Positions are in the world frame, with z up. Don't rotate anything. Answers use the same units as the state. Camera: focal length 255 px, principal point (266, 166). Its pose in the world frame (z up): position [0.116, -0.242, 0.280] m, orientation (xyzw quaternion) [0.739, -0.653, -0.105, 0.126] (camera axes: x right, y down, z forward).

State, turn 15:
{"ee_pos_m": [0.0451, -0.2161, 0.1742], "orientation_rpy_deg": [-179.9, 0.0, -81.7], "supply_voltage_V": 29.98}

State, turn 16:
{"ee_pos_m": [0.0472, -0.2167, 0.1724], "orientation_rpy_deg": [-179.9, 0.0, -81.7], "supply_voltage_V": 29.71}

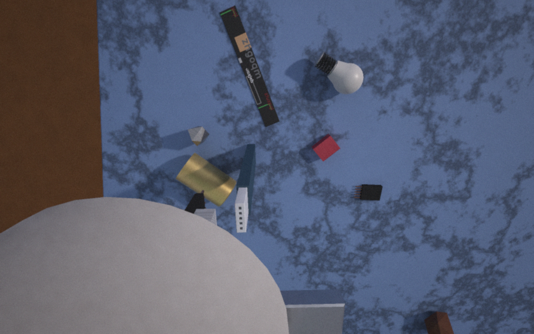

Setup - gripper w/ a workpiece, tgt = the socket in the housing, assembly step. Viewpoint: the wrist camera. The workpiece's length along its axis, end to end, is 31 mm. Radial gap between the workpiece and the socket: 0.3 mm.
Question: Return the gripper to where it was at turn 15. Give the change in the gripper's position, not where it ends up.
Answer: [-0.0021, 0.0006, 0.0018]
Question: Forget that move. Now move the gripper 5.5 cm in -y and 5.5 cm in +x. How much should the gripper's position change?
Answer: [0.0550, -0.0550, 0.0000]
